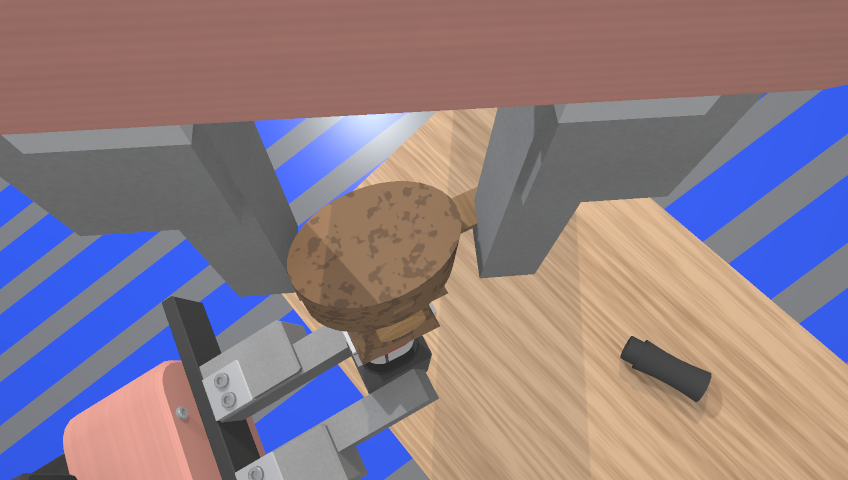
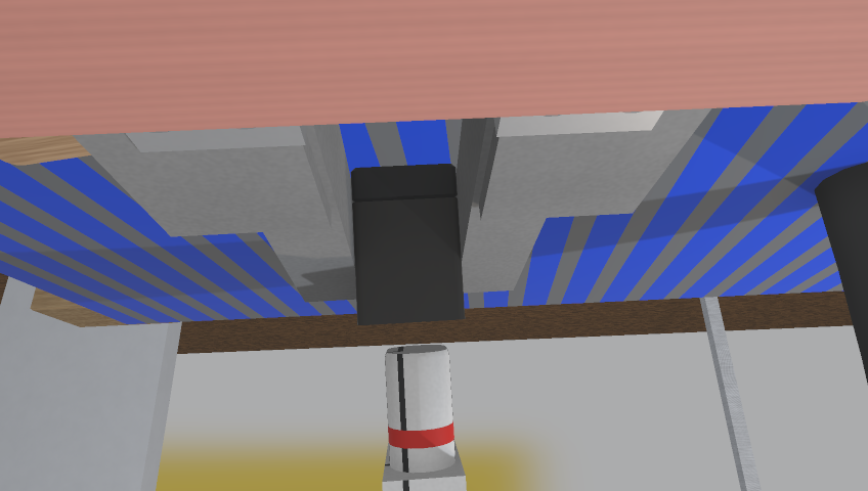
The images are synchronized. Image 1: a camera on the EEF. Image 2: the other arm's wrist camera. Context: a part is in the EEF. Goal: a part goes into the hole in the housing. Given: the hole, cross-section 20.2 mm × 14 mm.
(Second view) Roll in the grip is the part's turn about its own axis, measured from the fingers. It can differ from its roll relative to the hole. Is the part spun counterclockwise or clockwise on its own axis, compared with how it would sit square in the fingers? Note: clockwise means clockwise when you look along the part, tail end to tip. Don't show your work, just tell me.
counterclockwise
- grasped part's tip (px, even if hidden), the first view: (387, 342)
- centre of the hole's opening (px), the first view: (389, 348)
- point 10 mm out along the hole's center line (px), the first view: (388, 341)
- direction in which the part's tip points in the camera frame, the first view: [-0.03, 0.40, 0.91]
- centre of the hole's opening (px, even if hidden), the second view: (411, 319)
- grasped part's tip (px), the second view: (416, 348)
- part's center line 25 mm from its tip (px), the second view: (423, 479)
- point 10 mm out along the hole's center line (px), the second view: (414, 370)
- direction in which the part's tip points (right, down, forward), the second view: [-0.06, -0.99, 0.09]
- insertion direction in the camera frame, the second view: [-0.06, -0.99, 0.09]
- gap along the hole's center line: 5.9 mm
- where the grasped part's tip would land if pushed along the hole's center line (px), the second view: (415, 319)
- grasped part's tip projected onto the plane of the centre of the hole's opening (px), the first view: (388, 346)
